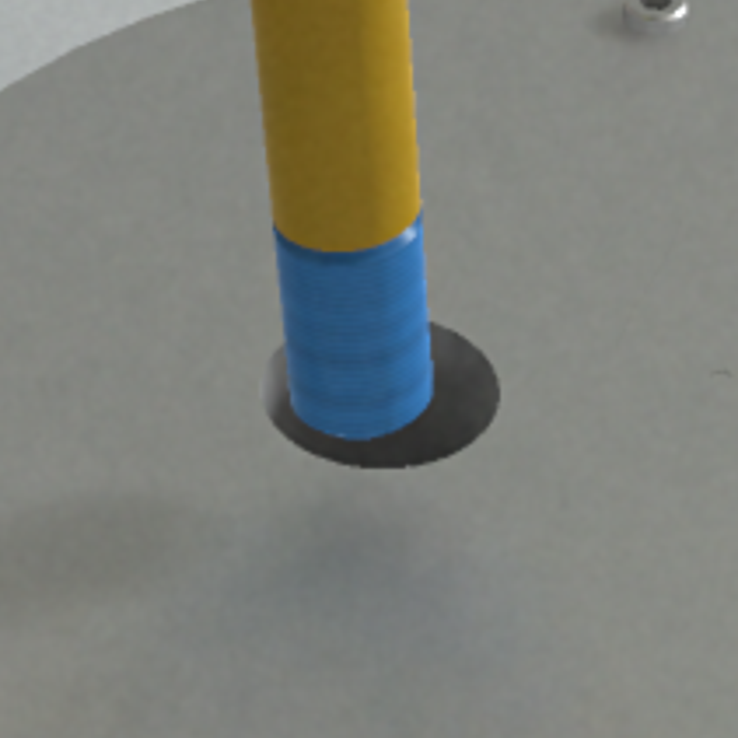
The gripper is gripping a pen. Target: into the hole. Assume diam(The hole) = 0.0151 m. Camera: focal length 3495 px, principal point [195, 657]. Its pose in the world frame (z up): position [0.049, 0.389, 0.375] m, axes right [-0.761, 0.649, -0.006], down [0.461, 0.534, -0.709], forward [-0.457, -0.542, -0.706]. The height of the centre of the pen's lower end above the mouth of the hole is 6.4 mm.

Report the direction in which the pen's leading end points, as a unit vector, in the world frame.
[-0.05, 0.09, -1.00]
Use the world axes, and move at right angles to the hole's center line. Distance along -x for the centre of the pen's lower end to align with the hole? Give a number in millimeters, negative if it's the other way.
+7.0
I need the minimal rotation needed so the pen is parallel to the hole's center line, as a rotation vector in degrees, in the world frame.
[-5, -3, 0]
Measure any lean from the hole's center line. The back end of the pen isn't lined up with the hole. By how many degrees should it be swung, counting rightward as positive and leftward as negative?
+5°
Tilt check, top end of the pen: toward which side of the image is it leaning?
Left
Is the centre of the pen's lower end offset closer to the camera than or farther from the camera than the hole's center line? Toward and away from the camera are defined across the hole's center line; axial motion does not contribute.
closer
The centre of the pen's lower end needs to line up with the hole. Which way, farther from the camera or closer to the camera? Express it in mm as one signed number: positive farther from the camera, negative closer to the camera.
+8.9
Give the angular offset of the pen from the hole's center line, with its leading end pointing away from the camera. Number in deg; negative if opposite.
-2
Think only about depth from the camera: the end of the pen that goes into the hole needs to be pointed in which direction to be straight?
Away from the camera
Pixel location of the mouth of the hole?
[380, 389]
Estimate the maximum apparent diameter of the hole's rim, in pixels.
239 px
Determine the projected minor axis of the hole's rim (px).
155 px
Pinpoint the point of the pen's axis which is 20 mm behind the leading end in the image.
[339, 125]
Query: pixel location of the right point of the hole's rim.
[499, 393]
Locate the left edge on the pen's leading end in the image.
[308, 406]
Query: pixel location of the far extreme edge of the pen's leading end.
[363, 370]
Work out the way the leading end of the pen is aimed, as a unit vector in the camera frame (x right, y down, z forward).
[0.10, 0.73, 0.68]
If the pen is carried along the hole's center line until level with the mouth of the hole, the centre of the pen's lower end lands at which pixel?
[359, 484]
